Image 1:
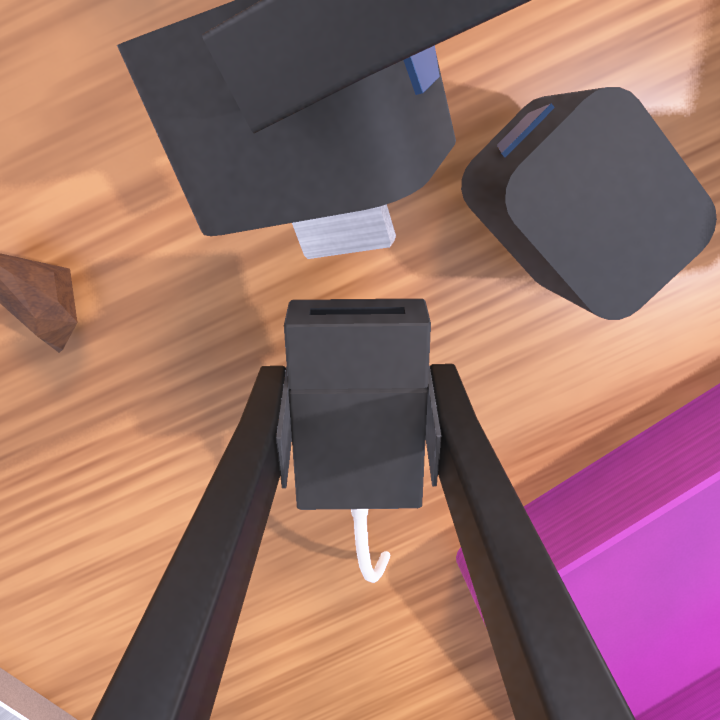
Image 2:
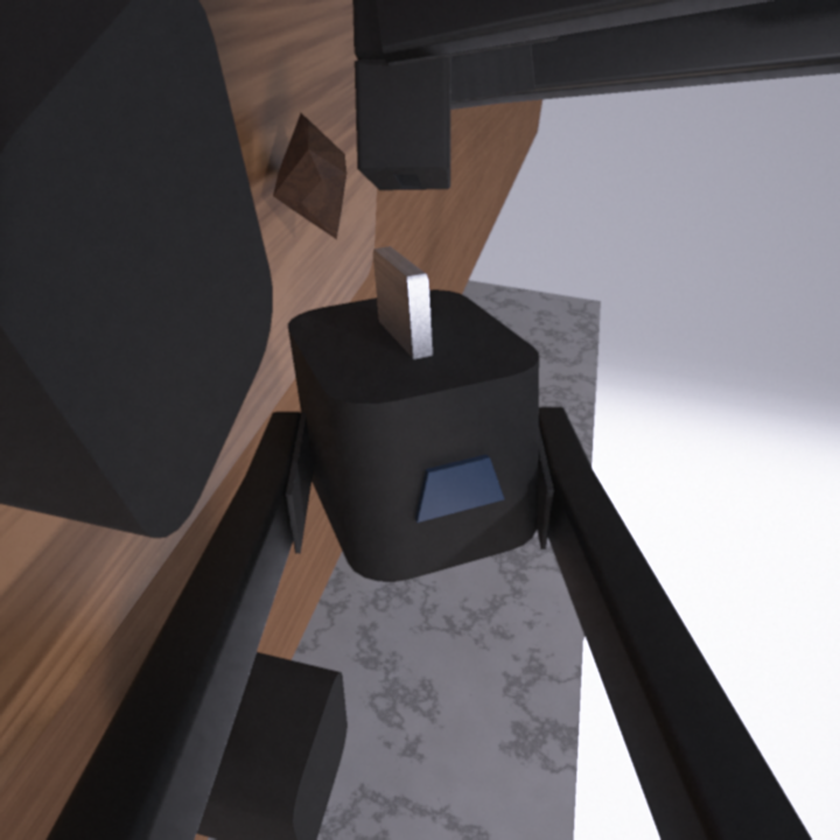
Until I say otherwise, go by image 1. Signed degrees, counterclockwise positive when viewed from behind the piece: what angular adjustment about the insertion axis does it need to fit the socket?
+22

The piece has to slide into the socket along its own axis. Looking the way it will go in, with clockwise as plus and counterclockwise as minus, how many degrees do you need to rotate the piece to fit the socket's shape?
-22°

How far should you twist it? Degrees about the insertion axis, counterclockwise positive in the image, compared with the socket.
+22

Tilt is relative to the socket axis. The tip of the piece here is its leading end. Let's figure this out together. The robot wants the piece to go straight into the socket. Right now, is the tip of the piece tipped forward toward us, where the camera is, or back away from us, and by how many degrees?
Back away from us, 2 degrees.

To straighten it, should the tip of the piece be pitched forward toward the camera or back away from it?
The tip should be pitched forward toward the camera.

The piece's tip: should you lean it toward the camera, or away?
toward

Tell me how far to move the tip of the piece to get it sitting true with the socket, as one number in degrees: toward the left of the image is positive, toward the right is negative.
17°

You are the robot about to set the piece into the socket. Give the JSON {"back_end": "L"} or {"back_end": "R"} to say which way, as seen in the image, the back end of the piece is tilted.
{"back_end": "L"}

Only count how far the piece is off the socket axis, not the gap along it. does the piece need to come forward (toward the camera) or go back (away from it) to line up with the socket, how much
forward, 2 mm

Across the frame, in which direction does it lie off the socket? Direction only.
left

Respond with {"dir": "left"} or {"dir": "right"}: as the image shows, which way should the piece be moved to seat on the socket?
{"dir": "right"}

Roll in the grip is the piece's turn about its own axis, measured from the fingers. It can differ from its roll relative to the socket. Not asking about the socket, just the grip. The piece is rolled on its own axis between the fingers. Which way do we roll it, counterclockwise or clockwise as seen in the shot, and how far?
Counterclockwise, 19°

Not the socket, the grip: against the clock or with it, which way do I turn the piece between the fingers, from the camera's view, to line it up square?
against

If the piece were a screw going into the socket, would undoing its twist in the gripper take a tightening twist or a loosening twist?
It would take a loosening twist of 19 degrees.
